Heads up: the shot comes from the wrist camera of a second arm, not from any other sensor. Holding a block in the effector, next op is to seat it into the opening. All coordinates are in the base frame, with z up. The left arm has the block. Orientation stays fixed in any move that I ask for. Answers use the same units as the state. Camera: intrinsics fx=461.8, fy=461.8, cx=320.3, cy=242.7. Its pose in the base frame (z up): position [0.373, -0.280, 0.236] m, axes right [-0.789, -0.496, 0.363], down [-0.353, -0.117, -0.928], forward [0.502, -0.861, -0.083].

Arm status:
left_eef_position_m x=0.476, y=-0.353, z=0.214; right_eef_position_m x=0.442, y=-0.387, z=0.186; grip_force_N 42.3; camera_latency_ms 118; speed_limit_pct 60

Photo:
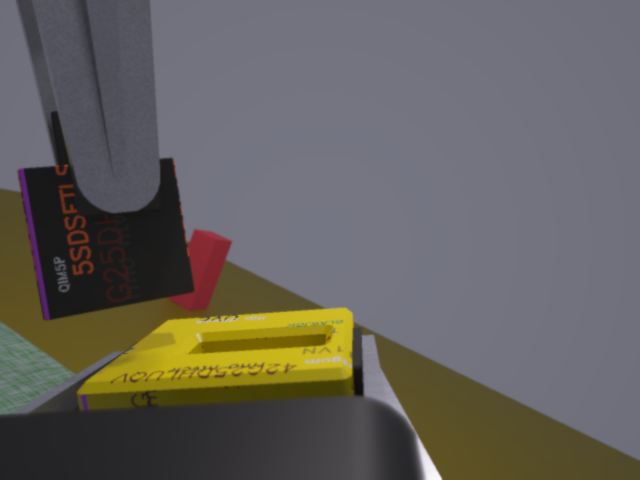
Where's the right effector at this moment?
x=0.442, y=-0.387, z=0.186
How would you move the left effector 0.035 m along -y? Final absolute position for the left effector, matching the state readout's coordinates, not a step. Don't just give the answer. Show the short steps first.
Now at x=0.476, y=-0.353, z=0.214
Move by x=0.000, y=-0.035, z=0.000
x: 0.476 + 0.000 = 0.476
y: -0.353 - 0.035 = -0.388
z: 0.214 + 0.000 = 0.214
=> x=0.476, y=-0.388, z=0.214
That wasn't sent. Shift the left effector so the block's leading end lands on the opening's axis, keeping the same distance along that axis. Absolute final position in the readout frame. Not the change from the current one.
x=0.452, y=-0.369, z=0.229
